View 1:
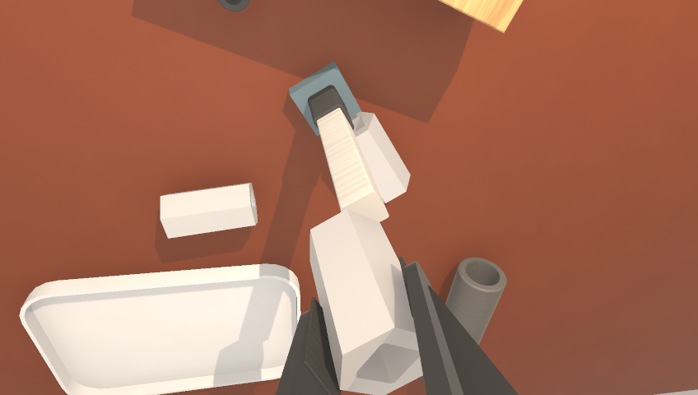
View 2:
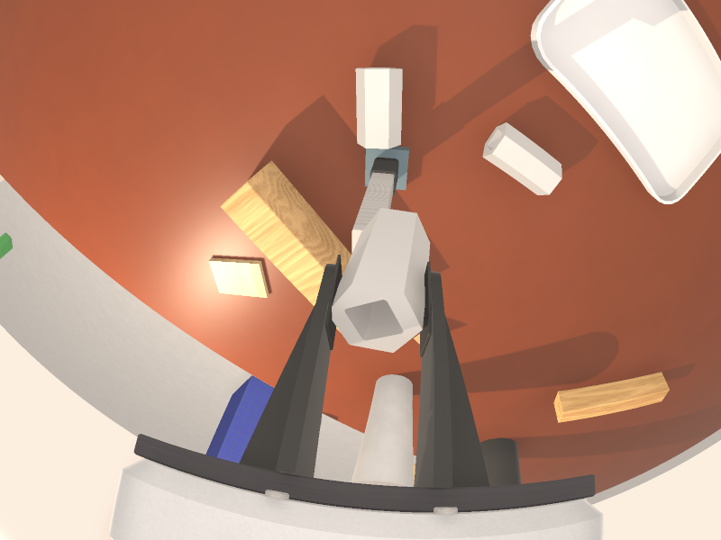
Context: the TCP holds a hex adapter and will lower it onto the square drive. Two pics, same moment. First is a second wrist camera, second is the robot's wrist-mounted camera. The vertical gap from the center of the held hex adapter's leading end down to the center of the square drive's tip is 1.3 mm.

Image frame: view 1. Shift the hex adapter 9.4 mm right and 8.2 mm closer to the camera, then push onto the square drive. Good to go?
Not yet. Tilt the hex adapter's back end 3 degrees left, pivoting on its leading end. Turn it 28 degrees clockwise, as seen from its back end. Then make that move, and guide it straight on.
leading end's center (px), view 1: (344, 241)
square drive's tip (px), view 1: (365, 213)
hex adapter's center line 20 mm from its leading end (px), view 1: (359, 283)
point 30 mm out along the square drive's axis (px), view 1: (388, 279)
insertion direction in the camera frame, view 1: [-0.18, -0.57, 0.80]
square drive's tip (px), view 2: (367, 244)
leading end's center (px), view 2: (395, 237)
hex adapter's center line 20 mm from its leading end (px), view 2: (388, 265)
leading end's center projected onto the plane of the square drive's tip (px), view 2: (395, 235)
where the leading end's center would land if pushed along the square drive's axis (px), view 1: (343, 239)
